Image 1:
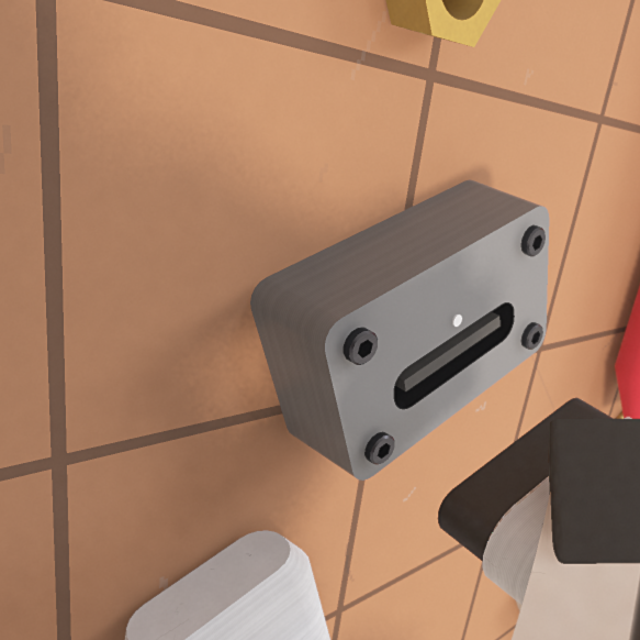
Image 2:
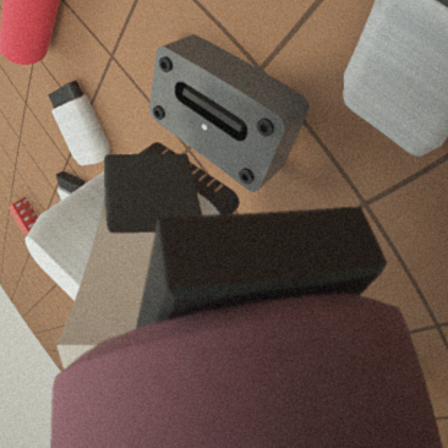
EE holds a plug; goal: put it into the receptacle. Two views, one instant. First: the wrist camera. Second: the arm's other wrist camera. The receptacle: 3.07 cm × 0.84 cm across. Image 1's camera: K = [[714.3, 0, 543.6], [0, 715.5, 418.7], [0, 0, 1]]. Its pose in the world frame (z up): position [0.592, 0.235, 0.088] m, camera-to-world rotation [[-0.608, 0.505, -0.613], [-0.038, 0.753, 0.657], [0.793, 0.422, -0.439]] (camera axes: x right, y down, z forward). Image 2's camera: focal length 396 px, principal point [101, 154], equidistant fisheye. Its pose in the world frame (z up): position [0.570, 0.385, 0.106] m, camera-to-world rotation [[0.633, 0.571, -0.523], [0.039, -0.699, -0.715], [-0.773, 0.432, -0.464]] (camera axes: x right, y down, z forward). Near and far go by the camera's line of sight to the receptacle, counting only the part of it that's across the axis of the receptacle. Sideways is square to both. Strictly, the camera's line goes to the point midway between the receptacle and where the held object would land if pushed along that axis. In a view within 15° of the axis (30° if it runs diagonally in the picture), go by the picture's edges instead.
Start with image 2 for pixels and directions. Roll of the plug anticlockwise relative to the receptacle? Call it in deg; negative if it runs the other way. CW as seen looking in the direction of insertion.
1.4

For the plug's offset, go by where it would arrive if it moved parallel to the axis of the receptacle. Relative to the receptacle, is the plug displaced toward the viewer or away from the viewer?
Toward the viewer

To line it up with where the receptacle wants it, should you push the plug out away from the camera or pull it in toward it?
Push out

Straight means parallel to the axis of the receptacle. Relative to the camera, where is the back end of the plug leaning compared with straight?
Toward the camera

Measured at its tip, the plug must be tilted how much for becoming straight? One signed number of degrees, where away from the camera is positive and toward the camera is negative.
-2.2°

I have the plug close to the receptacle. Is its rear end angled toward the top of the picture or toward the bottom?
Bottom

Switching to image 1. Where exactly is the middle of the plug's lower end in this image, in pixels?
[514, 459]

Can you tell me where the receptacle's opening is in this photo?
[458, 353]

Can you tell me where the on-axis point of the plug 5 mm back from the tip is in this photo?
[540, 476]

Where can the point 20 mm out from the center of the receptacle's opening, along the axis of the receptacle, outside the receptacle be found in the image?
[550, 400]

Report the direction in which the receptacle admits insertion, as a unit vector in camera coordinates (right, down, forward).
[-0.79, -0.42, 0.44]

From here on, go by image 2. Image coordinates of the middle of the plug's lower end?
[193, 175]

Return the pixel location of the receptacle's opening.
[209, 110]

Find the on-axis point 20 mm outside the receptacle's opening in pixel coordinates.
[166, 135]

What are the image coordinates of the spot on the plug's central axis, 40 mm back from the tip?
[82, 266]

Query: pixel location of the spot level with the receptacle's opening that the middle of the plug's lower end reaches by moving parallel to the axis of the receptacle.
[244, 137]

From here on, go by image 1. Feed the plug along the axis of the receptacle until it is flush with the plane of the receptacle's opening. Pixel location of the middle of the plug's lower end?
[395, 390]
